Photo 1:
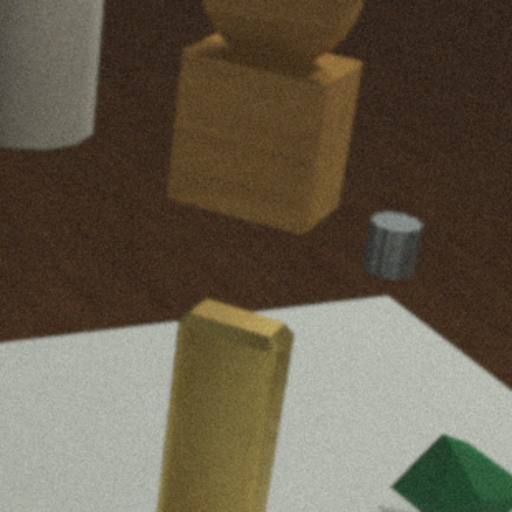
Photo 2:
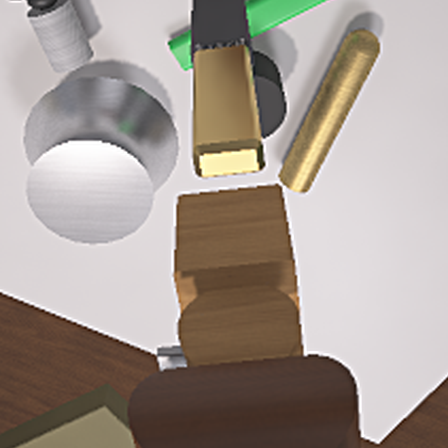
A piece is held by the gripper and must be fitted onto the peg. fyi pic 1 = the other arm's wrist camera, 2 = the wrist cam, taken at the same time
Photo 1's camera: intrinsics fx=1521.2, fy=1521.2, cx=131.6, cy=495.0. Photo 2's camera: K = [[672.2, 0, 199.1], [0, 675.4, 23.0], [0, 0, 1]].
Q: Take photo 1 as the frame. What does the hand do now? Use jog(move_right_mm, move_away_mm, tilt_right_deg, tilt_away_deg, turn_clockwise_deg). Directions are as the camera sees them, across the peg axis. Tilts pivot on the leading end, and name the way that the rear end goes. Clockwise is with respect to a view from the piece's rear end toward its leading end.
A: jog(0.2, 0.1, 0, 0, 0)
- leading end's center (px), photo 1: (252, 202)
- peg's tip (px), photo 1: (237, 317)
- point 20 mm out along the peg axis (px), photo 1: (253, 206)
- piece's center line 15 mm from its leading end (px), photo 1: (265, 111)
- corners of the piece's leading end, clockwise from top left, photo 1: (164, 197), (206, 171), (339, 206), (303, 235)
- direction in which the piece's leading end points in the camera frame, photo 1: [-0.09, 0.85, 0.53]
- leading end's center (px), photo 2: (232, 216)
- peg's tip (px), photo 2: (228, 163)
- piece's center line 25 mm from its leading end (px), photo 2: (238, 300)
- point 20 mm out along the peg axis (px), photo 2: (232, 214)
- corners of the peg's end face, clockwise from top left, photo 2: (199, 155), (255, 149), (258, 170), (202, 176)
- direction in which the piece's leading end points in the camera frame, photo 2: [0.00, -0.42, 0.91]
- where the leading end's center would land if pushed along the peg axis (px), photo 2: (229, 162)
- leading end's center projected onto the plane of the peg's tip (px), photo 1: (236, 317)
